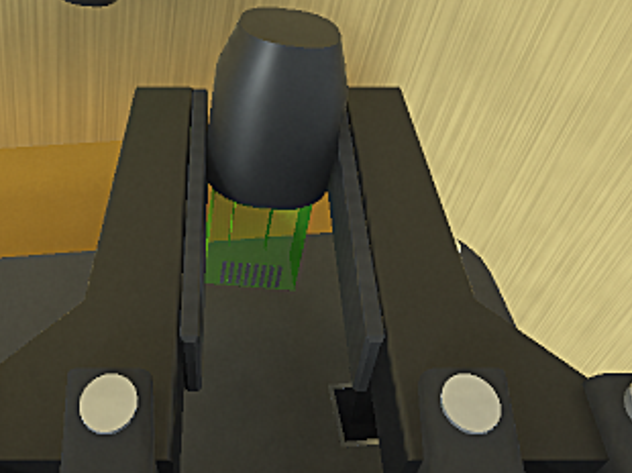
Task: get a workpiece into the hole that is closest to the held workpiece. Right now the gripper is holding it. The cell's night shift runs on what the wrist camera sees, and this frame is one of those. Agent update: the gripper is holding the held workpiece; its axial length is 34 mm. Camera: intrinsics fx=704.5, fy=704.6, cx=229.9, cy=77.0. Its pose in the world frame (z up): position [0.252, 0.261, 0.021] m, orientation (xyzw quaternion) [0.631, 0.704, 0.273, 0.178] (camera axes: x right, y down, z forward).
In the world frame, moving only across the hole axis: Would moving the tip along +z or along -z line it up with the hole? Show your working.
Move right ≈ 19.5 mm, along [-0.14, 0.94, 0.30]
Move farther from the camera ≈ -8.6 mm, along [-0.04, 0.29, -0.95]
z: 19.5 × 0.3 + -8.6 × -0.95 = 14.0 mm
Final answer: +z
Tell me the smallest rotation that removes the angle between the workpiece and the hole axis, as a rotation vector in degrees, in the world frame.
[-2, 11, 8]
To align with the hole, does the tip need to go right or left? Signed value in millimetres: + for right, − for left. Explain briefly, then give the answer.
Tip at [247, 270], hole at [384, 410]
Gap along the axis ≈ 12.1 mm
Pushed straight in, it lands at [246, 323]
Its miss has a component of 148.3 px left
Scale that way ≈ 7.59 px/mm
Offset = 148.3 / 7.59 = 19.5 mm
Final answer: 19.5
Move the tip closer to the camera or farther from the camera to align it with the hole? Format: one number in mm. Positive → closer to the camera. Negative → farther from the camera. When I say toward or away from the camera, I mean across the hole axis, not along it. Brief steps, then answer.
Tip at [247, 270], hole at [384, 410]
Gap along the axis ≈ 12.1 mm
Pushed straight in, it lands at [246, 323]
Its miss has a component of 59.0 px farther from the camera
Scale that way ≈ 6.89 px/mm
Offset = 59.0 / 6.89 = 8.6 mm
Final answer: 8.6
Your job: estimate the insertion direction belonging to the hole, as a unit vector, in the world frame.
[0.99, 0.14, 0.00]
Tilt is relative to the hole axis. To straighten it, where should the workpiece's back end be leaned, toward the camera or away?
It should be leaned toward the camera.
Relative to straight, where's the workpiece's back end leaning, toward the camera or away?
It's leaning away from the camera.
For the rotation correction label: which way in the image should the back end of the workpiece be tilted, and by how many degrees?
Left, 5°
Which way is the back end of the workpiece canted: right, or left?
It's canted right.
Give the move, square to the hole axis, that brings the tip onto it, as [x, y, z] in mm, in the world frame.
[-2.3, 16.0, 14.0]
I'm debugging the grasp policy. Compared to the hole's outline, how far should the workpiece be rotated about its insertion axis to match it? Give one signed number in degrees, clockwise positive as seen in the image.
-5°
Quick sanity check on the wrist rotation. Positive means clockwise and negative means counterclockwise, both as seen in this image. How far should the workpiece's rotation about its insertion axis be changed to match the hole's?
-5°
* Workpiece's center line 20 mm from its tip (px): [270, 139]
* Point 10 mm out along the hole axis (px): [396, 367]
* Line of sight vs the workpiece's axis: 49°
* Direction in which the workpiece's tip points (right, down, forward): [-0.13, 0.89, 0.44]
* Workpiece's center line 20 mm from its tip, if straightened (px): [249, 159]
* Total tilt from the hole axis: 14°
